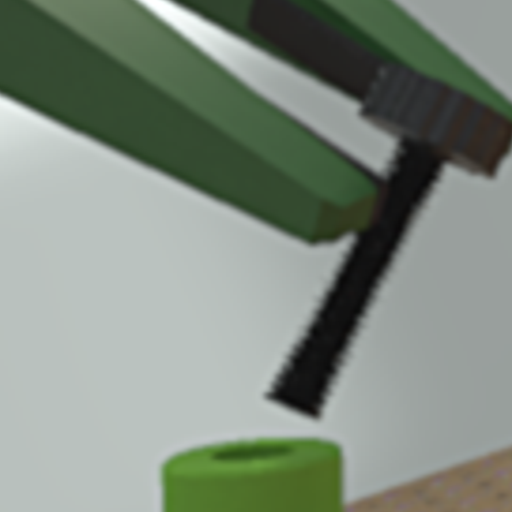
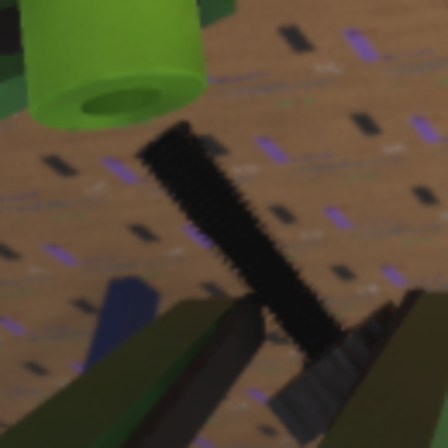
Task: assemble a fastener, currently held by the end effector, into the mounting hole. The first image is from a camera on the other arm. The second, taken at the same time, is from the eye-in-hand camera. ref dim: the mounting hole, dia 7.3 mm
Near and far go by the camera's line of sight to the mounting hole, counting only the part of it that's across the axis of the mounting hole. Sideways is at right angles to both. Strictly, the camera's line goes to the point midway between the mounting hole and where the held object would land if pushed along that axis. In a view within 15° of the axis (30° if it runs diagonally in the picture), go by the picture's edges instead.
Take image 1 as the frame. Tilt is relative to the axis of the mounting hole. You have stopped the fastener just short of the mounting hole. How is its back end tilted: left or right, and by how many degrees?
Right, 28°
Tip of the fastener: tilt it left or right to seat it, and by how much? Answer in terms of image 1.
Right by 28°
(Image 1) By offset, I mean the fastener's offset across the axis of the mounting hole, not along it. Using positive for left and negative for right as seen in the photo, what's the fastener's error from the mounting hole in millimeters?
-3.3 mm
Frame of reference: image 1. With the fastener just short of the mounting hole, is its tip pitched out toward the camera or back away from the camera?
Out toward the camera
